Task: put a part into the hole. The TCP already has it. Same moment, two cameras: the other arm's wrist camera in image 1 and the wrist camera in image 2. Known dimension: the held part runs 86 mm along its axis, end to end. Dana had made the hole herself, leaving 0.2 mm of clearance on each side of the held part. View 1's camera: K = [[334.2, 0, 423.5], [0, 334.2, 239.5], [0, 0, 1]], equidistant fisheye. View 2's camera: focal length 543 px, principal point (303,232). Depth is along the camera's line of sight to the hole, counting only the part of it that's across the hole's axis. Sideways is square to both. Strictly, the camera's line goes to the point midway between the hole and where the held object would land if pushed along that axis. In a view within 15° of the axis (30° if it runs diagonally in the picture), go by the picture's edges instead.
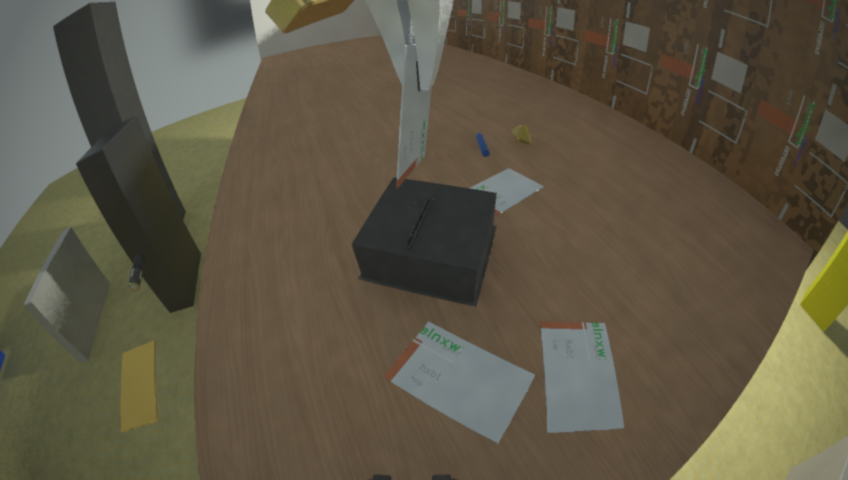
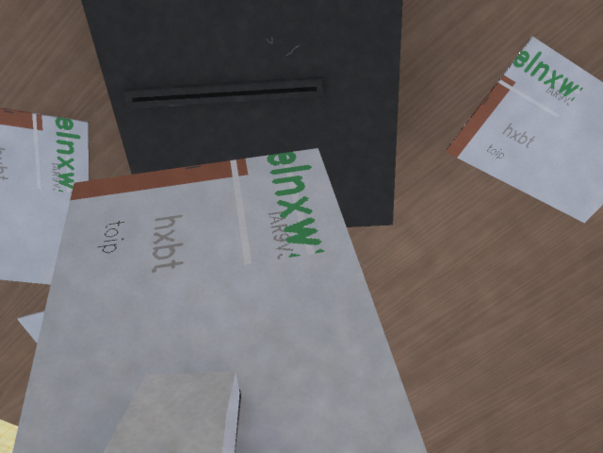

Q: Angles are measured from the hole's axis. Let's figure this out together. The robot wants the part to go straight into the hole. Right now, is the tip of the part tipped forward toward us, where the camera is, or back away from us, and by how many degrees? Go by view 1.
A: Forward toward us, 6.9 degrees.
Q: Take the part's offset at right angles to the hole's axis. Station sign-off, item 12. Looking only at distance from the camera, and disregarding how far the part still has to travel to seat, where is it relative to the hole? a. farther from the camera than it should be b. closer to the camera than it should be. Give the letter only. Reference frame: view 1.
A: a
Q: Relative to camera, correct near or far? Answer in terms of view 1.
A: Near
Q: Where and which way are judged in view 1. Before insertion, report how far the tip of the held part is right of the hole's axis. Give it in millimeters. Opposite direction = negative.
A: -2
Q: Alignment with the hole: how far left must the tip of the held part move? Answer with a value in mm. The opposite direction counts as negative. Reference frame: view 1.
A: -2
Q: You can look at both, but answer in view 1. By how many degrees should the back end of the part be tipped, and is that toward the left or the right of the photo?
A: 8.9°, toward the left.
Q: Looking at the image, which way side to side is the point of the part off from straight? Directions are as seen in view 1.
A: Left
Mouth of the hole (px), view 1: (419,220)
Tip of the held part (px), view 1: (411,170)
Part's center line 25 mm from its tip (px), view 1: (414,136)
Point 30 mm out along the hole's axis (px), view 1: (416,189)
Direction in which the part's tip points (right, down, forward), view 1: [-0.09, 0.77, 0.63]
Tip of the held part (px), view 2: (199,166)
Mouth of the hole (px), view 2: (223,94)
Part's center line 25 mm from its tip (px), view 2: (203,241)
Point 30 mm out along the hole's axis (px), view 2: (209,142)
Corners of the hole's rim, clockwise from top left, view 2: (134,97), (312,87), (313,91), (136,102)
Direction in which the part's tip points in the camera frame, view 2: [-0.17, -0.66, 0.73]
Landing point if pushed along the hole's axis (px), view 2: (223,87)
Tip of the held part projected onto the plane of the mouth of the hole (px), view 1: (416,219)
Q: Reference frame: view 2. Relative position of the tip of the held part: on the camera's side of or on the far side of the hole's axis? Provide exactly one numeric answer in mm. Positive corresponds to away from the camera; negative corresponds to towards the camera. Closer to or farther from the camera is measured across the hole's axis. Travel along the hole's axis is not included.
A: -2
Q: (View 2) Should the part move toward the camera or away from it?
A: away
